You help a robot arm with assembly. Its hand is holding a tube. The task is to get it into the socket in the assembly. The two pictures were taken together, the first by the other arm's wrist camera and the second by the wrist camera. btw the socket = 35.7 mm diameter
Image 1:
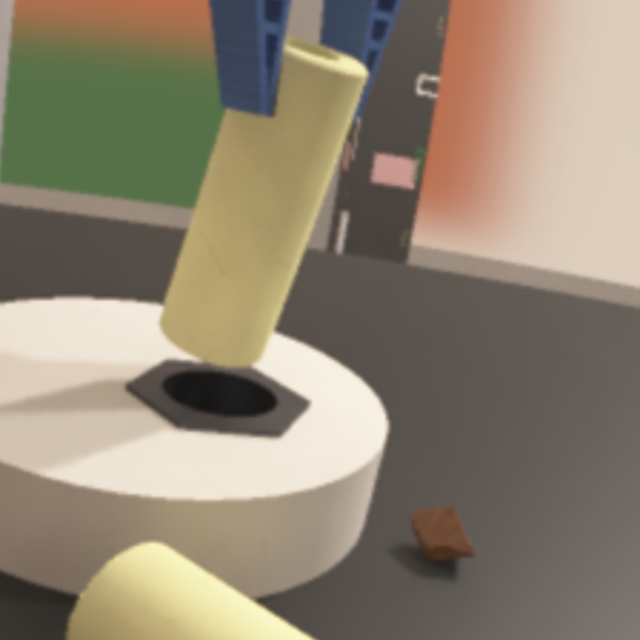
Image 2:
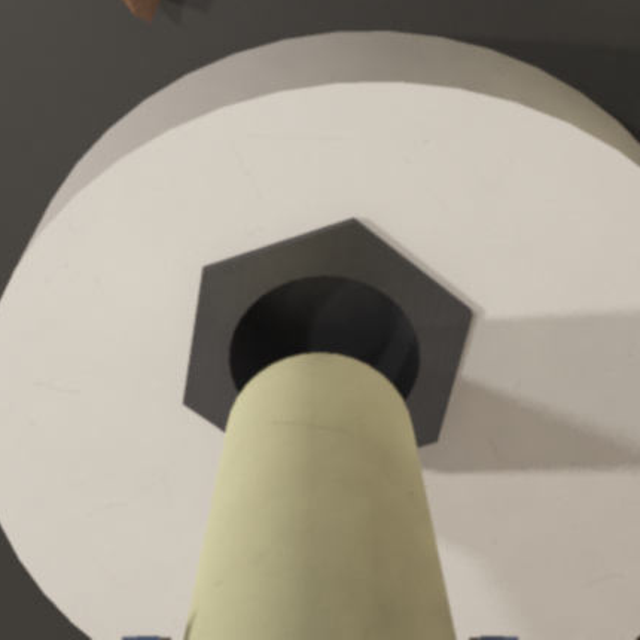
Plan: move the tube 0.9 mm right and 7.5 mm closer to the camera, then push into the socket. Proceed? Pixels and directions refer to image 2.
Not yet. Tilt the tube's back end 13° farther from the camera, pivoting on its leading end. Then make that move, and guide it straight in.
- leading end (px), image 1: [211, 336]
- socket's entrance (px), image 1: [220, 392]
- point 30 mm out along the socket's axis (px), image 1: [235, 297]
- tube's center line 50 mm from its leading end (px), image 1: [264, 186]
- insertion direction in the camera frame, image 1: [-0.10, 0.93, 0.36]
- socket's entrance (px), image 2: [324, 360]
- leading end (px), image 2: [319, 442]
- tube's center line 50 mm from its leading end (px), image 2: [319, 589]
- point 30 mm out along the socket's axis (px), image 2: [325, 457]
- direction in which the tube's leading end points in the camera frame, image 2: [0.00, -0.26, 0.97]
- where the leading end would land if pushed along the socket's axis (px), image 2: [319, 394]
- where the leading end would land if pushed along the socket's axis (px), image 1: [204, 383]
